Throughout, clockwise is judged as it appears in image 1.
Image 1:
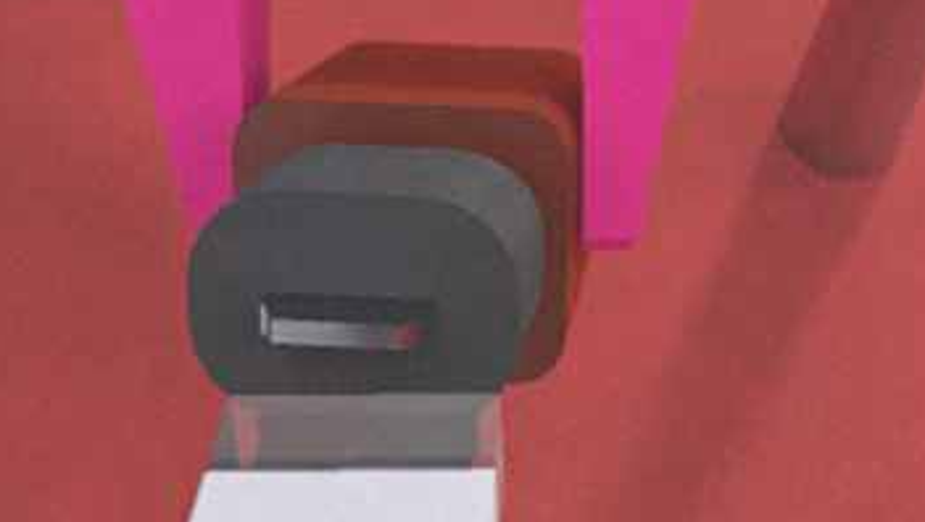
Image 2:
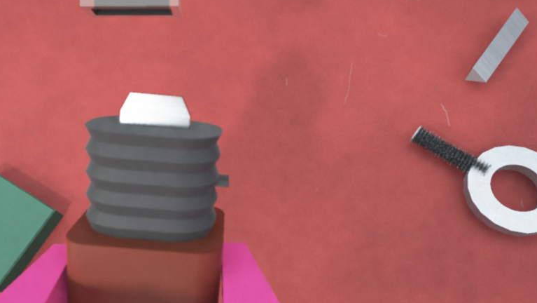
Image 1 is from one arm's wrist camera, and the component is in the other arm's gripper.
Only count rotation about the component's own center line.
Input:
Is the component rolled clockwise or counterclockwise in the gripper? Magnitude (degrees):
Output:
clockwise, 2°
